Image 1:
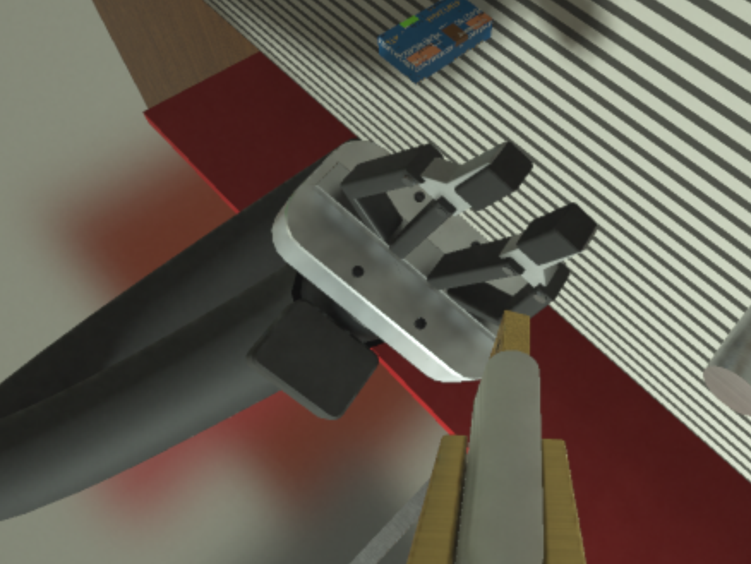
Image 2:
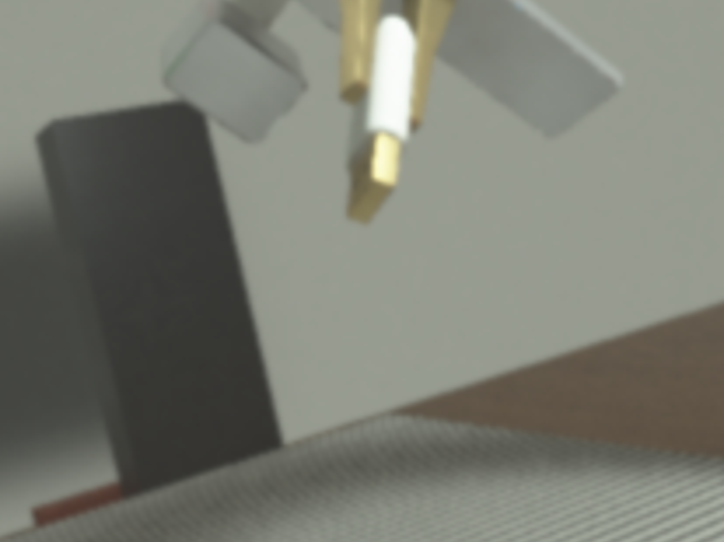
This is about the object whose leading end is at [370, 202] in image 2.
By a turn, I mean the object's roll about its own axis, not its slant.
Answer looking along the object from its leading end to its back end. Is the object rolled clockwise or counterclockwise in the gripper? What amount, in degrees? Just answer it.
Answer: 12.9 degrees counterclockwise
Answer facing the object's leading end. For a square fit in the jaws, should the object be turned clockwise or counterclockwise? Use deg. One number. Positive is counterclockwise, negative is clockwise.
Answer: -12.9
